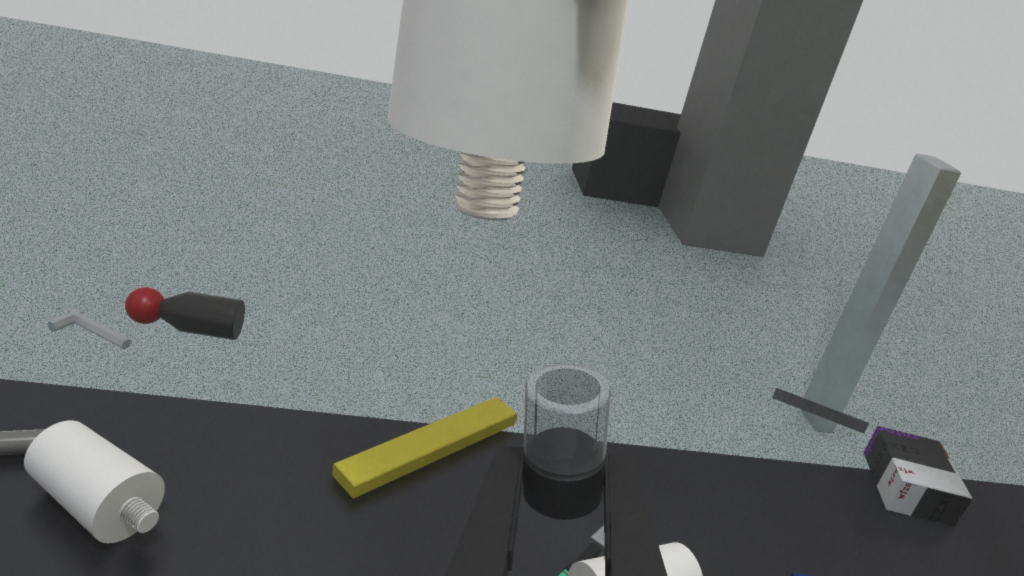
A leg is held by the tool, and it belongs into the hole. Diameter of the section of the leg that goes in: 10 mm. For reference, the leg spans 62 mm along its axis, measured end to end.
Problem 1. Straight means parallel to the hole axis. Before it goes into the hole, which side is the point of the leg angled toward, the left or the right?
It's angled toward the left.
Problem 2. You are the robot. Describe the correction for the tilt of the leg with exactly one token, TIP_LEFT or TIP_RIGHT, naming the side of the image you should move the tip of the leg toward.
TIP_RIGHT
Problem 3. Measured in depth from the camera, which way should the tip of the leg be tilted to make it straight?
Away from the camera
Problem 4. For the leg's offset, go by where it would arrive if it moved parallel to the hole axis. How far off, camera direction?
1.8 mm too far from the camera.
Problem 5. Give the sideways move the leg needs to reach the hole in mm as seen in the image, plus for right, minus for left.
+13.8 mm
